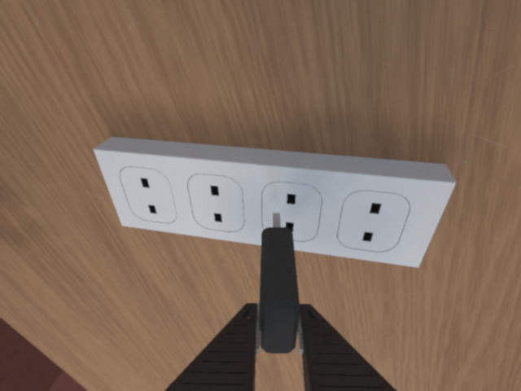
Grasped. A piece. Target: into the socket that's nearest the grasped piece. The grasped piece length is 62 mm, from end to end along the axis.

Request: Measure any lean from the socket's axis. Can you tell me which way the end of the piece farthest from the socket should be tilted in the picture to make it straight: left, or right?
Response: Left
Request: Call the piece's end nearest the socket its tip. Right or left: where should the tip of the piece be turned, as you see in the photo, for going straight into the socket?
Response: right
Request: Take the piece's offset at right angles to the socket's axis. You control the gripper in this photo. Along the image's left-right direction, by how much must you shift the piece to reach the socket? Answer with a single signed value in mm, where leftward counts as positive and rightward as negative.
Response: -6.1 mm
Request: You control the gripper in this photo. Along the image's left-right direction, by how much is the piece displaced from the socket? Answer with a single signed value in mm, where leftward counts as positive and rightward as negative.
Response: +6.1 mm
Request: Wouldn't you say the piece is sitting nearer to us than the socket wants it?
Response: No
